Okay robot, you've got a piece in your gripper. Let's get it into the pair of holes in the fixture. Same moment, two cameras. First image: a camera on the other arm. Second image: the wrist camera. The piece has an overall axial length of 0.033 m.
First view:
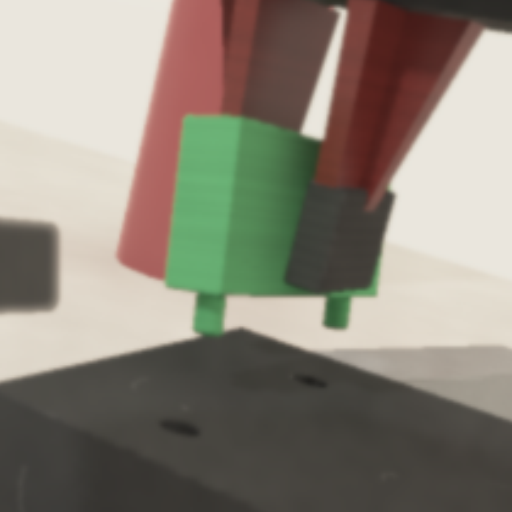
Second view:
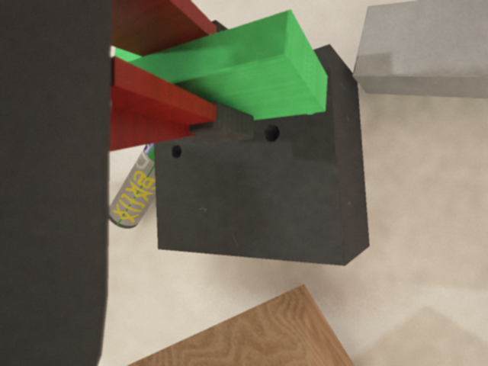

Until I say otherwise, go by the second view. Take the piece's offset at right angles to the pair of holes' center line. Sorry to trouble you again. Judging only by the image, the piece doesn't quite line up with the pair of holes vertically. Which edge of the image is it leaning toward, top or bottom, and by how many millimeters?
Top, 11.5 mm
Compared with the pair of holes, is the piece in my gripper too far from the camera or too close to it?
It's too close to the camera.
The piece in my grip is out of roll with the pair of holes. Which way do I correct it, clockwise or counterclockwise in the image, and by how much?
Counterclockwise, by 4.1°.
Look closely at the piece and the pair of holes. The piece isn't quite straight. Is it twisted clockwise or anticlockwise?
clockwise
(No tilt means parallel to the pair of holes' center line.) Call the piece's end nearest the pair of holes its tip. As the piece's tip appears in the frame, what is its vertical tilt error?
Tip tilted down
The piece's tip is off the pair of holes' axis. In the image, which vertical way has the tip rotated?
Down
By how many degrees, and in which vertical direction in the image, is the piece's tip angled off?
10.3° down
